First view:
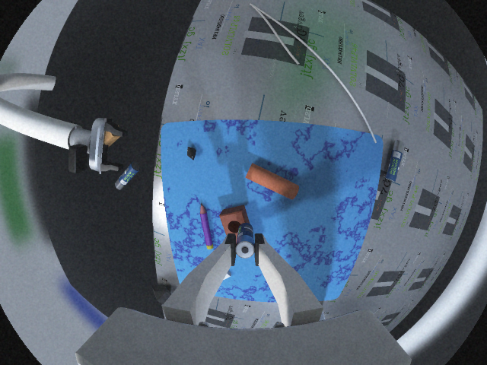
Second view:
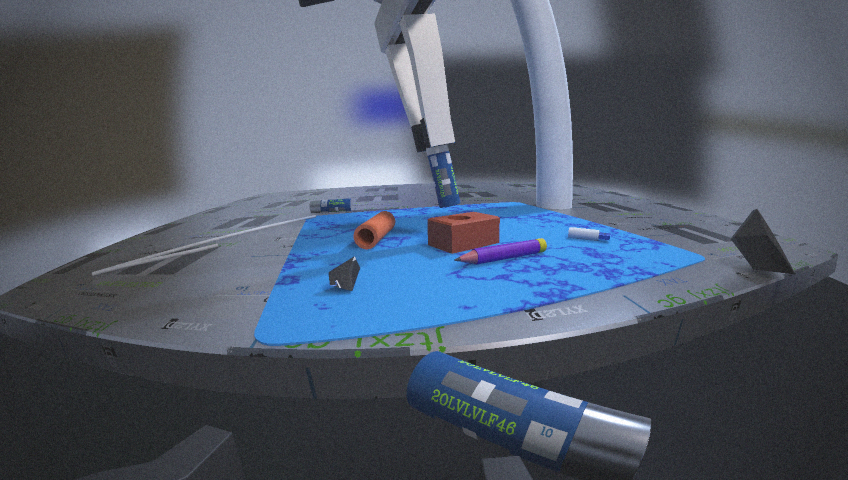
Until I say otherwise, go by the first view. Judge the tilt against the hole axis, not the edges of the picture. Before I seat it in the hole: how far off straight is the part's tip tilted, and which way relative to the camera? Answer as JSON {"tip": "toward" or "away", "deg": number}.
{"tip": "away", "deg": 11}
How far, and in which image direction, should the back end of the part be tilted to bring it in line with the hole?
3° to the left
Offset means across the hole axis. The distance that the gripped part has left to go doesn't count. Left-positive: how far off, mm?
-16.6 mm
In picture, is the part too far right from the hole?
Yes
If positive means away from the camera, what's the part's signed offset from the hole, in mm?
-6.7 mm
